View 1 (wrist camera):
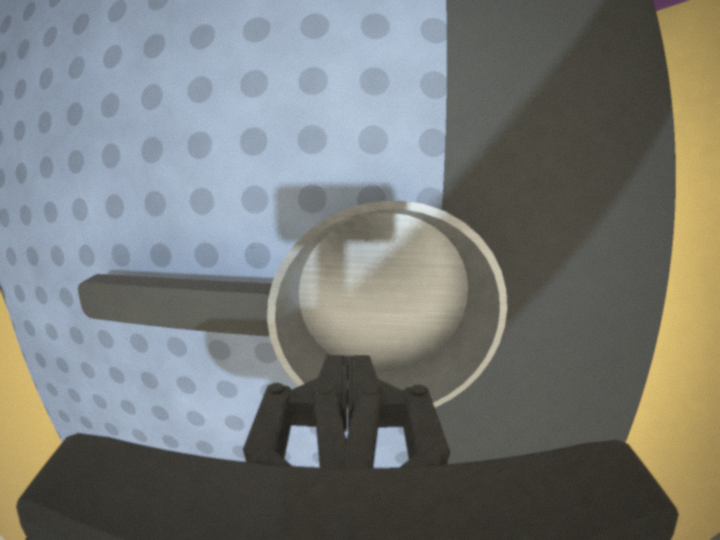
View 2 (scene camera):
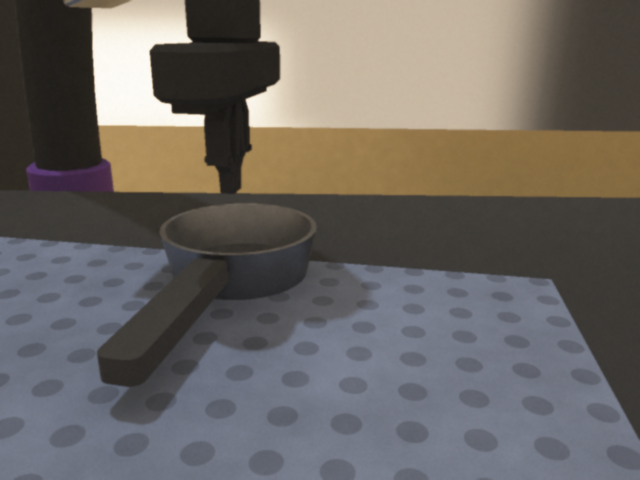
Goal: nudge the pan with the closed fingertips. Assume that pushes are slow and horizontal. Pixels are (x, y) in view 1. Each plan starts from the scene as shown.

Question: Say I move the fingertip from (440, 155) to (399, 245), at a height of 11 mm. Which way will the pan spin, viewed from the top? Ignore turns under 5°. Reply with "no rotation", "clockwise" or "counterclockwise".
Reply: no rotation

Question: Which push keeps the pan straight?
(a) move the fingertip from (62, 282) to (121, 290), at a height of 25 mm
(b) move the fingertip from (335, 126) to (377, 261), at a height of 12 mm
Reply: (a)

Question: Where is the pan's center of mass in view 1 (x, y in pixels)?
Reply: (362, 304)

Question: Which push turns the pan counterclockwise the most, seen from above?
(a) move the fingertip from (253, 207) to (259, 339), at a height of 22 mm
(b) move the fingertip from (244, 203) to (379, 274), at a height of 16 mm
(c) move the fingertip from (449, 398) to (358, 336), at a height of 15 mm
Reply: (a)
